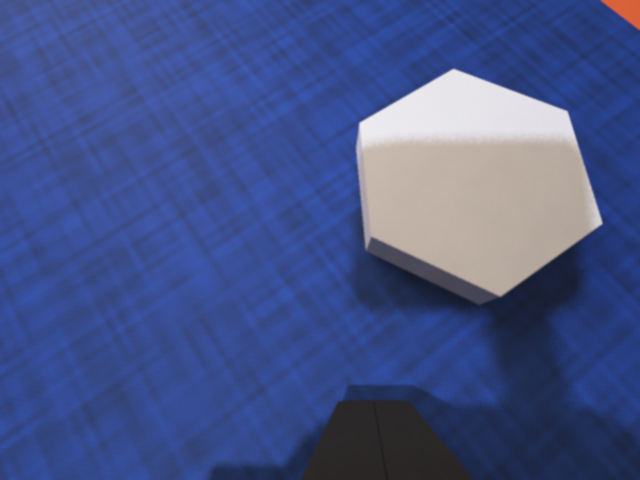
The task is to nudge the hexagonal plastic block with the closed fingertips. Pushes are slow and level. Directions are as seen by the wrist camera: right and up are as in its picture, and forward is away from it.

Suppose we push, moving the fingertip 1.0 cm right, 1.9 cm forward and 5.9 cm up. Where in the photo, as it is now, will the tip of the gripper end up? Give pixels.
[398, 156]

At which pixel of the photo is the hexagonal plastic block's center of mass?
[465, 181]

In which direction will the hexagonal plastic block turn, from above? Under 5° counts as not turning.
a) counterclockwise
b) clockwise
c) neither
b

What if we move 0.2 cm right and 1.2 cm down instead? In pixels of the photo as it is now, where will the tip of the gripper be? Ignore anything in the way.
[381, 458]
